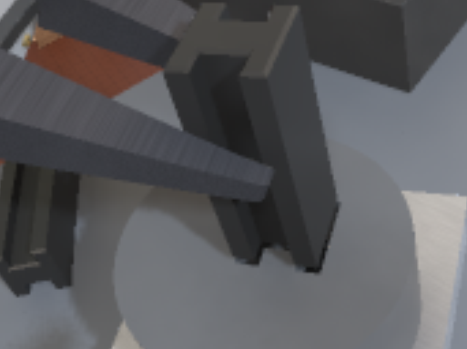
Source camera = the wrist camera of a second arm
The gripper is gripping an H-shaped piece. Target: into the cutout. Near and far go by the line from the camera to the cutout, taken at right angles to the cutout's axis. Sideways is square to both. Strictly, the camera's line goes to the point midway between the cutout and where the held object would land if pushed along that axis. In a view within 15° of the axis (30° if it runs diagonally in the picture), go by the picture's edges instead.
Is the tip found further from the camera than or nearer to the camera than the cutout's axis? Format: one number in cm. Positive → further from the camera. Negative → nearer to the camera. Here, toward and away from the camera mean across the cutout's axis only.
-0.1
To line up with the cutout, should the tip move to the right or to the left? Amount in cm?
0.0 cm
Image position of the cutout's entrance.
(288, 232)
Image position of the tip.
(286, 229)
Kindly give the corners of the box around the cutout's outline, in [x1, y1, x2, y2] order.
[235, 194, 339, 273]
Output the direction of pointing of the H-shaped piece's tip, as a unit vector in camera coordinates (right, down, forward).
[0.05, 0.69, 0.73]
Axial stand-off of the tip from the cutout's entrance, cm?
0.2 cm
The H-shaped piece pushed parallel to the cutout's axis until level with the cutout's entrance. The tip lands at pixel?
(287, 233)
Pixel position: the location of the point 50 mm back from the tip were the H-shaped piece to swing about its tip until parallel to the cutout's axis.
(257, 133)
